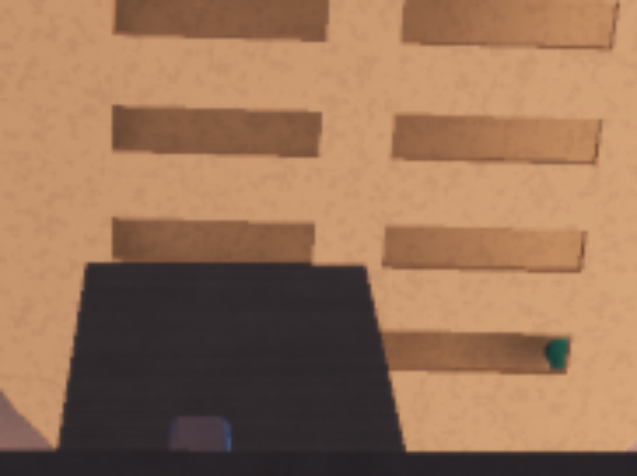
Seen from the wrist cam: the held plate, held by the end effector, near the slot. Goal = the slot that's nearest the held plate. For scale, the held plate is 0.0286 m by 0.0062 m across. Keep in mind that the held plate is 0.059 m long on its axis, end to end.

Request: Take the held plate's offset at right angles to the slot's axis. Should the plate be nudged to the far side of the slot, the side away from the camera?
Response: Yes
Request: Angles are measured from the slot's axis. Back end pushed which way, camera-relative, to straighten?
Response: Toward the camera.
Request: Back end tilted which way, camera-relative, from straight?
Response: Away from the camera.
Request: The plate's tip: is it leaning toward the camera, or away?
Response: toward
